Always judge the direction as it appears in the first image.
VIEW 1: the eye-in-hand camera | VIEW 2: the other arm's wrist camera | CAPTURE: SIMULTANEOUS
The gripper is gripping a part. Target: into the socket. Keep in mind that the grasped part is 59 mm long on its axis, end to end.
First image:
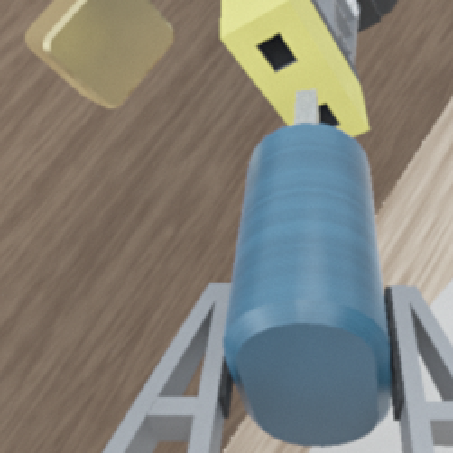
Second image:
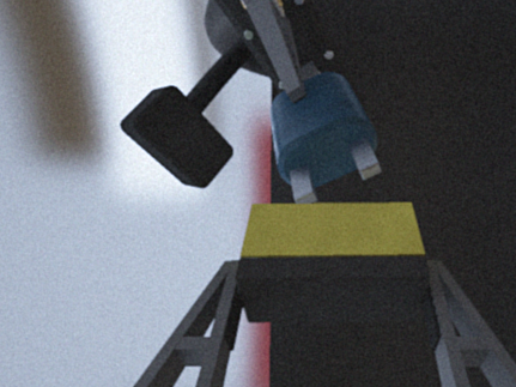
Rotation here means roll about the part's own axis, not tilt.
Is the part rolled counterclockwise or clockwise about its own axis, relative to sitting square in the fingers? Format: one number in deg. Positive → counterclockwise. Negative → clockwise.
+7

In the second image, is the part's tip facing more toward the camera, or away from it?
toward

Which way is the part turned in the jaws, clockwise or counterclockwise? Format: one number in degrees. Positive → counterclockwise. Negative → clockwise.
+7
